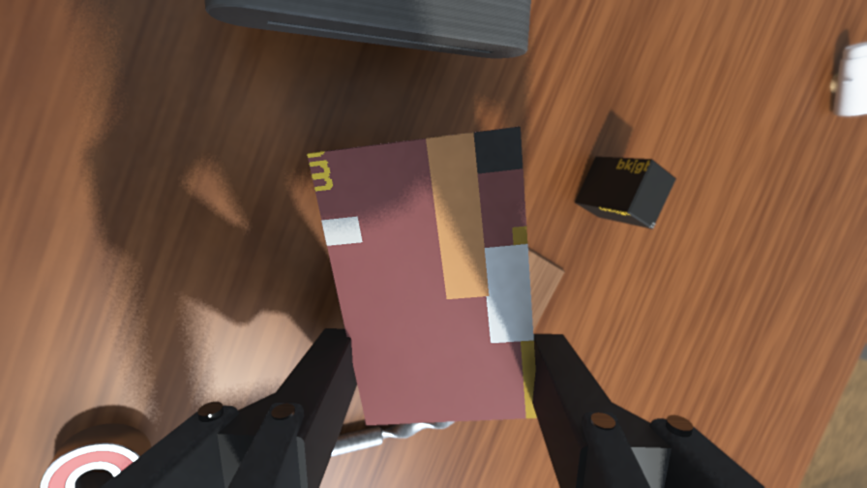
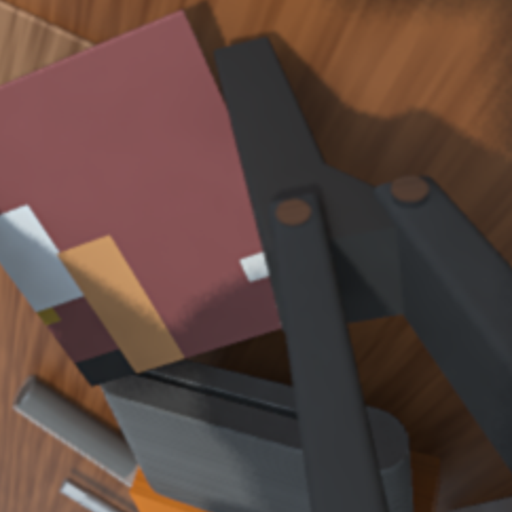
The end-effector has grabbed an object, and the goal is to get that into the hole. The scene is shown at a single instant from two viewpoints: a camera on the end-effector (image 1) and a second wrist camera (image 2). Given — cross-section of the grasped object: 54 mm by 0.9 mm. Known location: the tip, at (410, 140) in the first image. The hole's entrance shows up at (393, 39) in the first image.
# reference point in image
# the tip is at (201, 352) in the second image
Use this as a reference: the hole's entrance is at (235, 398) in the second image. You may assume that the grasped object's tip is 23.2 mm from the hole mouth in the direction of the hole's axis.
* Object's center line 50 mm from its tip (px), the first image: (435, 318)
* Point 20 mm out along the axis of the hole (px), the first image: (393, 126)
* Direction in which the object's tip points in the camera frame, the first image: [-0.13, -0.95, -0.29]
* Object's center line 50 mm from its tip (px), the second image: (115, 207)
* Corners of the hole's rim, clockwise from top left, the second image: (135, 367), (351, 426), (350, 433), (133, 373)
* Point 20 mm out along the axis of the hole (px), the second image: (222, 354)
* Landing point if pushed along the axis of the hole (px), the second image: (218, 402)
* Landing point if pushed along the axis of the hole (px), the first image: (411, 38)

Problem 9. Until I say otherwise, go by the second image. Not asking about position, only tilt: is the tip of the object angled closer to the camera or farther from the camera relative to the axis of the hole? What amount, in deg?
Closer, 5°

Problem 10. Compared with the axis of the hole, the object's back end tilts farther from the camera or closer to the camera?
Farther

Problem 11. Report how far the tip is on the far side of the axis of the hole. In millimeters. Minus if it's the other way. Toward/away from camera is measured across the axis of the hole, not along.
0.0

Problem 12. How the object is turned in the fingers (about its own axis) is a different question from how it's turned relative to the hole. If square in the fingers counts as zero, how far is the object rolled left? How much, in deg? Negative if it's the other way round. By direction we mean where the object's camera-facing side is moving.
-3

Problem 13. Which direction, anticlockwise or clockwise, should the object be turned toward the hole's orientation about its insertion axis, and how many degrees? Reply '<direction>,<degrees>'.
clockwise,30

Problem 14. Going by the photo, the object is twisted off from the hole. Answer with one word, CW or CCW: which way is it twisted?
CCW

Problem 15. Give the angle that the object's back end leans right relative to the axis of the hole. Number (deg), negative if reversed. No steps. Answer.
-8

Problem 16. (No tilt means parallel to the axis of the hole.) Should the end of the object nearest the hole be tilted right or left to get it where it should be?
left
